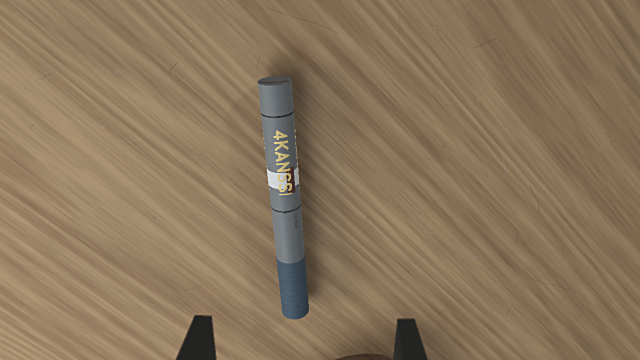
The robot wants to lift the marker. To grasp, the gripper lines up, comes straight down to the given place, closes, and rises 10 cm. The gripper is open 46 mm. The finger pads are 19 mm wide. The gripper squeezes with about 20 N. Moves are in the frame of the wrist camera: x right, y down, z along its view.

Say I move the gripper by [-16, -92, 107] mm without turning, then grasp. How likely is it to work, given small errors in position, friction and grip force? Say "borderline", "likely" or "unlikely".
borderline
